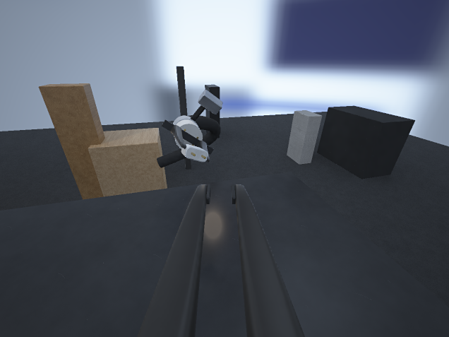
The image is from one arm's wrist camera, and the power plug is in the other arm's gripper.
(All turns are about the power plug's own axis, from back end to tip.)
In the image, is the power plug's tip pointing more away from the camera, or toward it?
toward
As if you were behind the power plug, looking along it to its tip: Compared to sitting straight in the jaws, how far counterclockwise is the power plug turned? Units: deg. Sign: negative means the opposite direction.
-14
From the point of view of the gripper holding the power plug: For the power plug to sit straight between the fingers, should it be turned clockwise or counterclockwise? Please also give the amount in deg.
counterclockwise, 14°
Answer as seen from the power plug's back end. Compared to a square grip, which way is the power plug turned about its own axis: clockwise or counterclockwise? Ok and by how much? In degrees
clockwise, 14°
